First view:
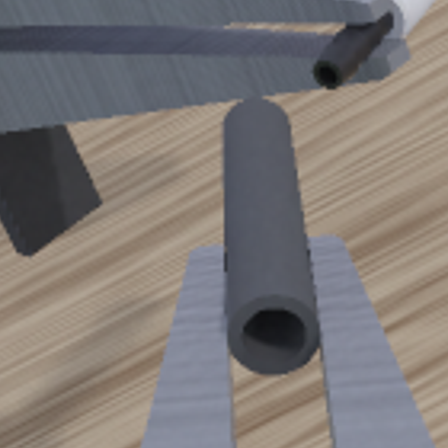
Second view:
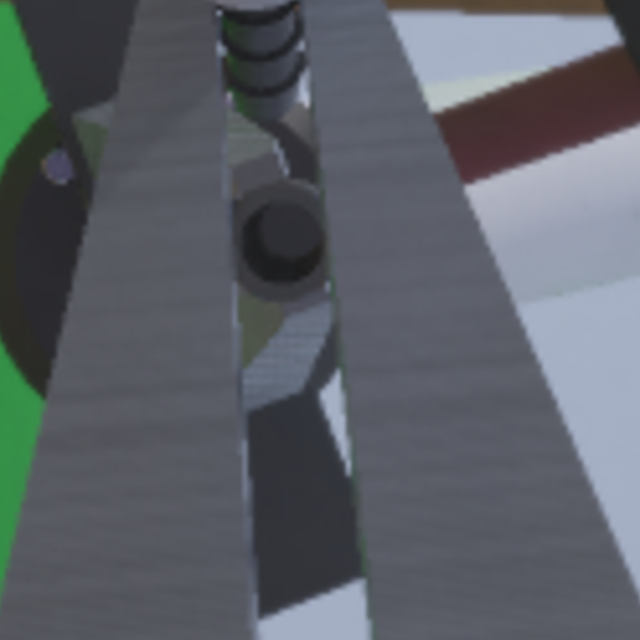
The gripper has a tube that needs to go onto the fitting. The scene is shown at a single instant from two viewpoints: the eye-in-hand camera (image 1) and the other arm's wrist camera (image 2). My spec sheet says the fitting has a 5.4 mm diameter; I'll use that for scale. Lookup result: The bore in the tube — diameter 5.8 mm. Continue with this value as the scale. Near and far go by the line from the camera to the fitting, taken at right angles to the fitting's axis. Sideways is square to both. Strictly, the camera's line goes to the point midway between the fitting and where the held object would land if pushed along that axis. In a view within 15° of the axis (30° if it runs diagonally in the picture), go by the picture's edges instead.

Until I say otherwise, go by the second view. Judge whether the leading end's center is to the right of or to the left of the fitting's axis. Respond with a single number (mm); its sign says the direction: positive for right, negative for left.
0.2

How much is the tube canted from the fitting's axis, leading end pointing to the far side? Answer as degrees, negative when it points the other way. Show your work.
Leading end at (281, 242)
30 mm back along its center line: (289, 231)
If it were straight, that would be at (297, 423)
The difference has a component of 168.7 px to the far side
At about 10.95 px/mm, that's 168.7 / 10.95 = 15.4 mm
Its rear end leans asin(15.4 / 30) = 31° that way, so its leading end points to the near side
Answer: -31

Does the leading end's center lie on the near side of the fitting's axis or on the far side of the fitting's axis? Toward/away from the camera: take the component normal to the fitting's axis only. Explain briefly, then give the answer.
The second view: leading end at (281, 242), fitting at (265, 94)
The first view: leading end at (256, 129), fitting at (327, 75)
Let g be the gap along the axis, d the offset away from the second view's camera, and s the offset to the right in the second view
s ≈ 0.2 mm
In the second view it looks 10.4 mm out along the axis: 0.55 g - 0.84 d = 10.4
In the first view it looks -2.4 mm across the axis (right is positive): 0.58 d - 0.81 s = -2.4
Solving: g = 13.0 mm, d = -3.9 mm
Answer: Near side
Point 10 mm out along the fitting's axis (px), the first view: (294, 114)
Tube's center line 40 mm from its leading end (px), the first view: (269, 284)
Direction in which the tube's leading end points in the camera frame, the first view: [-0.05, -0.46, 0.89]
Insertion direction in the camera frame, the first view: [0.43, -0.57, 0.70]
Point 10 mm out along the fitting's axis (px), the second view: (272, 172)
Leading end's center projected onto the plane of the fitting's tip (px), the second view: (273, 142)
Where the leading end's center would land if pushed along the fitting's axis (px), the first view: (302, 76)

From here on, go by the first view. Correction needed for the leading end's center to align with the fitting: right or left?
Right

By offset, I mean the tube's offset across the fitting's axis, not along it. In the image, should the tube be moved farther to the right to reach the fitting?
Yes

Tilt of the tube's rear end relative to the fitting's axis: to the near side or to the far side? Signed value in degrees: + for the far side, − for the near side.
-27
